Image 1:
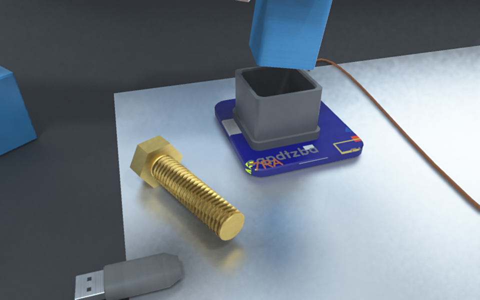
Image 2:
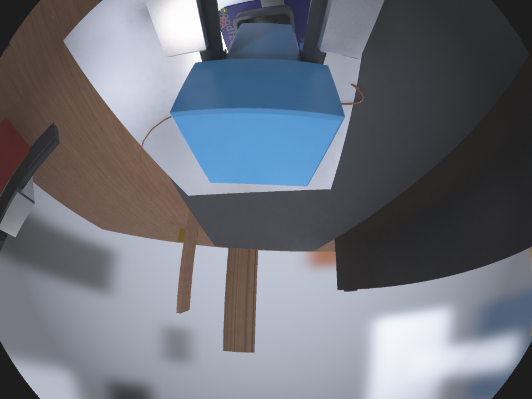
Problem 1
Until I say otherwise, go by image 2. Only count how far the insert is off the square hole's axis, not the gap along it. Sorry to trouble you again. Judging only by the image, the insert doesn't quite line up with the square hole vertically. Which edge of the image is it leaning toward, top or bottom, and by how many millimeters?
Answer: Bottom, 1 mm
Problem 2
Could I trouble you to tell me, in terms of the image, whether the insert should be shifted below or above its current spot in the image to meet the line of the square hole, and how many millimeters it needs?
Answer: Above, 1 mm
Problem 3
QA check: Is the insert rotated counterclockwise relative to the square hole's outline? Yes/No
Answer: No
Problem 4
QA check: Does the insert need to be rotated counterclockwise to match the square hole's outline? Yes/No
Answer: Yes
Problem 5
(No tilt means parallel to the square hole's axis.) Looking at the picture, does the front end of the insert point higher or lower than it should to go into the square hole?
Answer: higher
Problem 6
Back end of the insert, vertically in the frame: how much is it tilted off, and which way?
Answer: 7.8°, down
